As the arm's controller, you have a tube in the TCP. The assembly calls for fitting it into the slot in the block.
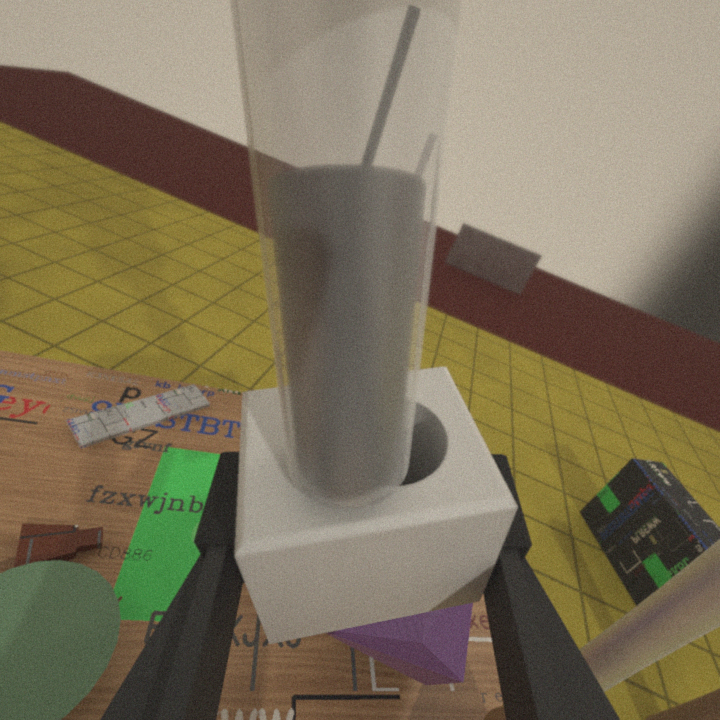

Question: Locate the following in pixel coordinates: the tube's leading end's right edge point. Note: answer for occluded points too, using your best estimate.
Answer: (401, 462)
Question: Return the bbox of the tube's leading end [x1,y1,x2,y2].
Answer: [294, 424, 401, 507]
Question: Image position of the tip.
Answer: (348, 461)
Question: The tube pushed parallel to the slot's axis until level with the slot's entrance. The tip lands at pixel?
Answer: (348, 468)
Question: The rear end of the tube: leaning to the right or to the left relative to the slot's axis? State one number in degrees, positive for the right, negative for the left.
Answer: +1.0
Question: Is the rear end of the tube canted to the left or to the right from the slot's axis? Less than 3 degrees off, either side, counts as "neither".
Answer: neither
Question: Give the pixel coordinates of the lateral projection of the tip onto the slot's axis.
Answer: (389, 429)
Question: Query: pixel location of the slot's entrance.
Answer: (389, 436)
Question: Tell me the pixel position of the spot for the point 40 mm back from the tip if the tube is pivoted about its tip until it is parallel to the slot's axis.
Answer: (336, 165)
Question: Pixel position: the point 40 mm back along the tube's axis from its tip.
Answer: (347, 156)
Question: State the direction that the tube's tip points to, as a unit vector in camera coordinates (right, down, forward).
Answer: [-0.01, 0.82, 0.57]
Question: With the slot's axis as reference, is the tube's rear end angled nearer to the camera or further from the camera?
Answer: further
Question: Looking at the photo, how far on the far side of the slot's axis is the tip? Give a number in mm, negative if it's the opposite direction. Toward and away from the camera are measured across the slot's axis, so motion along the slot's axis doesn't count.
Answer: -6.0
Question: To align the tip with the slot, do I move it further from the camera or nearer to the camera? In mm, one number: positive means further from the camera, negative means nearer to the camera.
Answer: +6.0
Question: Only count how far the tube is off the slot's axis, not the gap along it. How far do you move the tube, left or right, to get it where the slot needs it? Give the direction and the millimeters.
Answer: 6.0 mm right
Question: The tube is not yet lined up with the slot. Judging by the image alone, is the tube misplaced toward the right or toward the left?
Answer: Toward the left
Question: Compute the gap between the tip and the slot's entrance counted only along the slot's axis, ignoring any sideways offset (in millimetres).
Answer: 1.6 mm
